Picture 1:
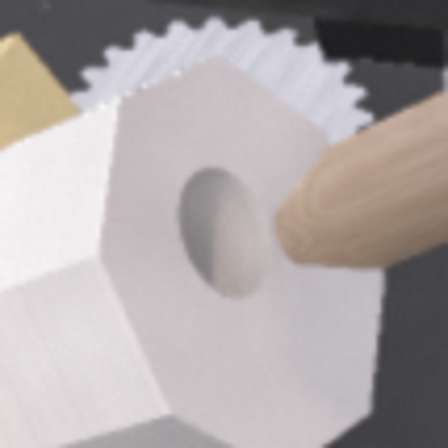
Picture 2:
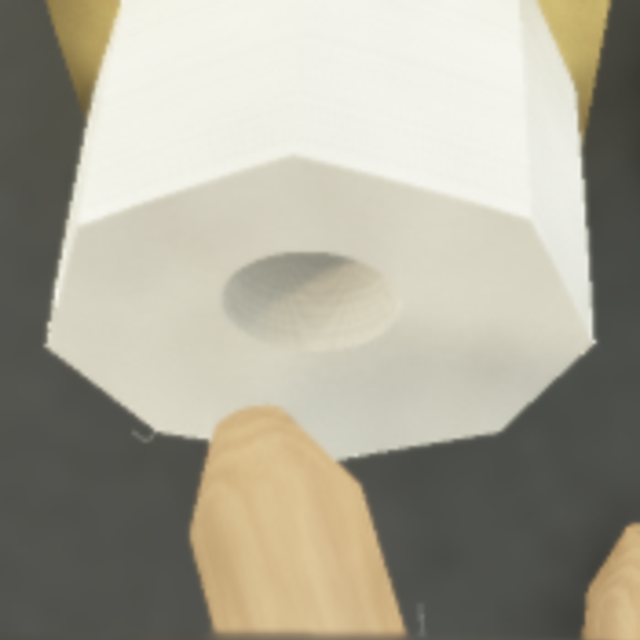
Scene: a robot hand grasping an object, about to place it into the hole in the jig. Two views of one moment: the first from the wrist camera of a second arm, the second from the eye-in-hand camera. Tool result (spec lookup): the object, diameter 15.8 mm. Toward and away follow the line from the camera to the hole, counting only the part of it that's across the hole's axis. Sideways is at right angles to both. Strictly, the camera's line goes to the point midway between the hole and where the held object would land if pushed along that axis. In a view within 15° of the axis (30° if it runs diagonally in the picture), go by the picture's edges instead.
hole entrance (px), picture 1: (225, 233)
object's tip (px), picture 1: (288, 237)
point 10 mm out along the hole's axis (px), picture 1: (281, 212)
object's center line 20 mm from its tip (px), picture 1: (429, 174)
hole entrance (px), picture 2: (310, 304)
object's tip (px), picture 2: (250, 423)
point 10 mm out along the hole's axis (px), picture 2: (305, 392)
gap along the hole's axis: 12.9 mm
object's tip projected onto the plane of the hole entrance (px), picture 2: (259, 309)
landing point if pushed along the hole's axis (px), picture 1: (215, 263)
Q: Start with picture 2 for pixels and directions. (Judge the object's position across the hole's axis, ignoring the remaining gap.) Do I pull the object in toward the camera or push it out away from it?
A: Pull it in toward the camera, 1.4 mm.
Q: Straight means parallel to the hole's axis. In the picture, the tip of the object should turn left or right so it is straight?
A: right
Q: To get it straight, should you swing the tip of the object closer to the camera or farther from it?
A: farther
